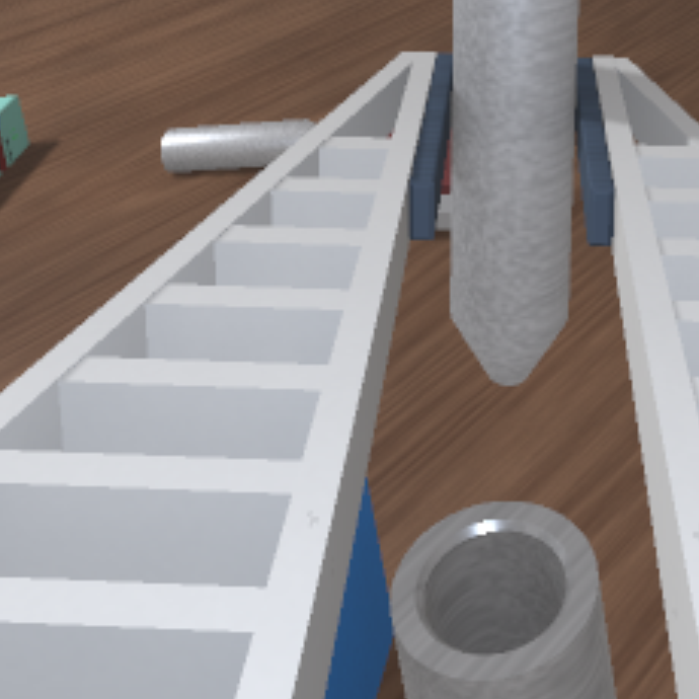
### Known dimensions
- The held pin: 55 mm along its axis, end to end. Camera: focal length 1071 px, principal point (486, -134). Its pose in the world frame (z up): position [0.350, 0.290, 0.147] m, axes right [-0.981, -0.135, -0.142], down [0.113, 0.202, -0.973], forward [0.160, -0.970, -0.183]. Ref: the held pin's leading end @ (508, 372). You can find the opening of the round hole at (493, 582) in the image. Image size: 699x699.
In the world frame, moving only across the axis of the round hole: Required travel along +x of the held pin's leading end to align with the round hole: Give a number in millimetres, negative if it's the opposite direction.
+4.2
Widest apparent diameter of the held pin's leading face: 40 px
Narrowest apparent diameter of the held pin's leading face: 26 px
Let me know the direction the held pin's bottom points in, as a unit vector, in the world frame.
[0.16, 0.01, -0.99]
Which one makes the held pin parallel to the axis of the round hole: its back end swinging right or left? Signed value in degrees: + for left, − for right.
+8.9
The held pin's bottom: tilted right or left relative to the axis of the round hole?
Left
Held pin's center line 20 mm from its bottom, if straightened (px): (484, 218)
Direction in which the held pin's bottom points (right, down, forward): [-0.01, 0.98, 0.20]
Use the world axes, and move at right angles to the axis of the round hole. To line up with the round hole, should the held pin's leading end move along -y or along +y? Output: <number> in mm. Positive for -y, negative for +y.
-6.4
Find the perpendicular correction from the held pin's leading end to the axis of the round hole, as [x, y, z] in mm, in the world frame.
[4.2, 6.4, 0.0]
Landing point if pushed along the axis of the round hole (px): (533, 537)
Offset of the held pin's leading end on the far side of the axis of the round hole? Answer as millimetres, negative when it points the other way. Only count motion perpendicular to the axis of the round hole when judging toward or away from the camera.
+5.2
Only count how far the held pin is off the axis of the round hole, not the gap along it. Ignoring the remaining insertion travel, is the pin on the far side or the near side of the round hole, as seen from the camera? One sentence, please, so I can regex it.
It is on the far side.
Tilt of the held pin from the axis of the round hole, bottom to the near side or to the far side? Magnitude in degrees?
1.5° to the far side
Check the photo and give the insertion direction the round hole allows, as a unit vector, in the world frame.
[0.00, 0.00, -1.00]
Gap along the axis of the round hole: 22.8 mm
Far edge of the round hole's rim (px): (486, 526)
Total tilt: 9.0°
